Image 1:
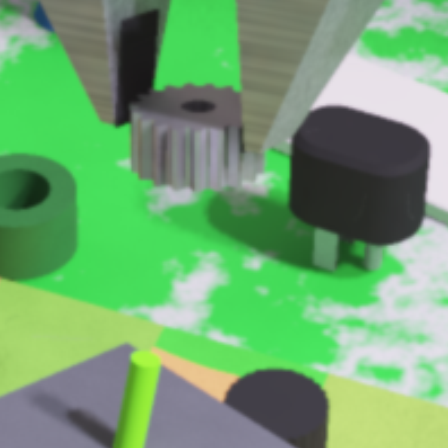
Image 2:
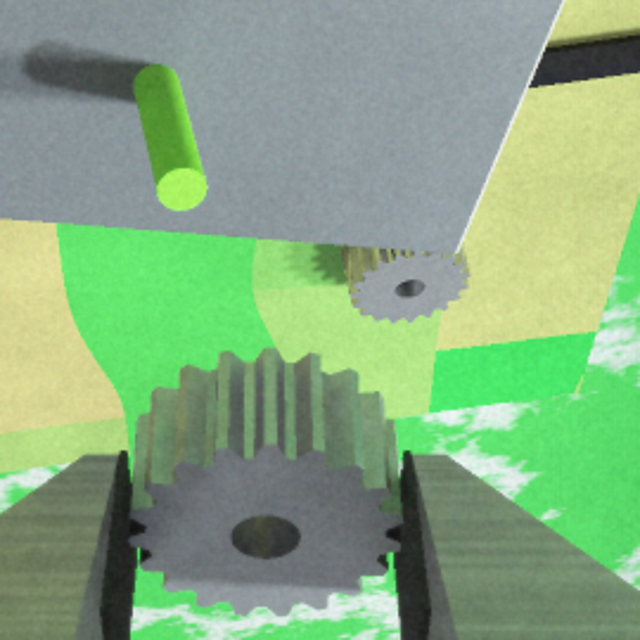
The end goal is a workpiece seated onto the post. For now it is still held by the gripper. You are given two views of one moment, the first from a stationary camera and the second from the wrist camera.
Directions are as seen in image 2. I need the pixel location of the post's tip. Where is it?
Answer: (182, 189)
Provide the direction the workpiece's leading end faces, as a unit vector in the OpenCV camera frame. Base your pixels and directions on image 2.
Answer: [0.00, -0.78, 0.63]
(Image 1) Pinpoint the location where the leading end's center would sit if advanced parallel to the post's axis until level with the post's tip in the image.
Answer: (157, 359)
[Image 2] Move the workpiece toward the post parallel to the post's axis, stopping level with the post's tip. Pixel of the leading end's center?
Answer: (196, 177)
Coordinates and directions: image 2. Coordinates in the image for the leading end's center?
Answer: (265, 442)
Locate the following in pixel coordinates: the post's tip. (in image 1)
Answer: (146, 359)
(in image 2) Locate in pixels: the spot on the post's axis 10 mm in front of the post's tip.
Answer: (194, 238)
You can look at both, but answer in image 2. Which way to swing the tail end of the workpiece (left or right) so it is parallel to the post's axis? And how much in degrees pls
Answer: 11° right
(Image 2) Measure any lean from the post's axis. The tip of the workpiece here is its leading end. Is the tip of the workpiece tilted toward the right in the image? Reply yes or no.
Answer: yes
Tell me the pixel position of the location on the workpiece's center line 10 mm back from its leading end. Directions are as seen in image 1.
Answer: (198, 119)
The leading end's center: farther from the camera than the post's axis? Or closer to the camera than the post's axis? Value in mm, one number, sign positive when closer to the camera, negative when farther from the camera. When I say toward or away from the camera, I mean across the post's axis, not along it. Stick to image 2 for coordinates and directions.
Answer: 1
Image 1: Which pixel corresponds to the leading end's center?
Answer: (197, 166)
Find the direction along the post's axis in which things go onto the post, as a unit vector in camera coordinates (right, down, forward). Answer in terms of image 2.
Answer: [-0.19, -0.76, 0.62]
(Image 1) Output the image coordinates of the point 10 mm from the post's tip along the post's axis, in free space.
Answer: (154, 319)
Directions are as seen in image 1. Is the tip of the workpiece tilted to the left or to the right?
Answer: The tip is tilted to the right.
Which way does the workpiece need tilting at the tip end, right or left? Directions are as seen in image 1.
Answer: Left
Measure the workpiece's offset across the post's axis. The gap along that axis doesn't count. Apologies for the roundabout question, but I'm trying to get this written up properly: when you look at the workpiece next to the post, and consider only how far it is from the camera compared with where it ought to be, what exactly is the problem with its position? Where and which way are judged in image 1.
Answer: It's too far from the camera
